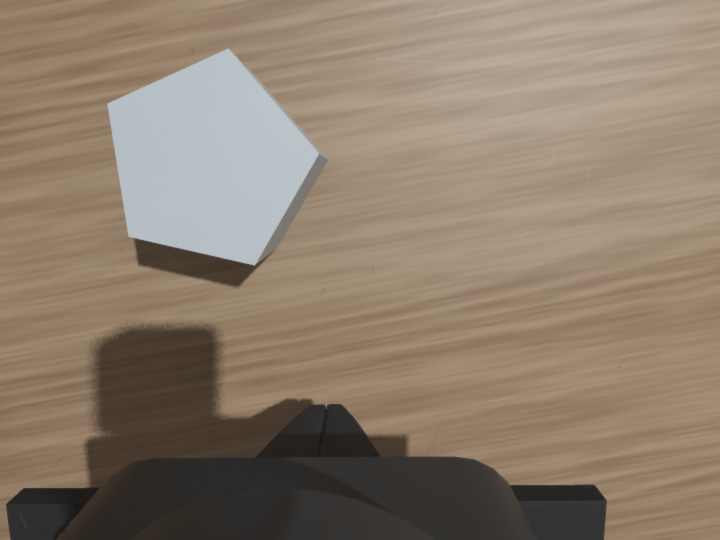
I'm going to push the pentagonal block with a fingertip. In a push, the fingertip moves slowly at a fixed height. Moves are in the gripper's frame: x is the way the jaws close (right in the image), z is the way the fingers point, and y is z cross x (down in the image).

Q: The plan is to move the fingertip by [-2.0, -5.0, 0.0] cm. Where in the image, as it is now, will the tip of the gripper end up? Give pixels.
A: [246, 239]

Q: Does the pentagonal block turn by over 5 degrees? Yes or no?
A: No

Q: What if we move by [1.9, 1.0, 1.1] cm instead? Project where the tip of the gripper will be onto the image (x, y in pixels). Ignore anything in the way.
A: [391, 430]
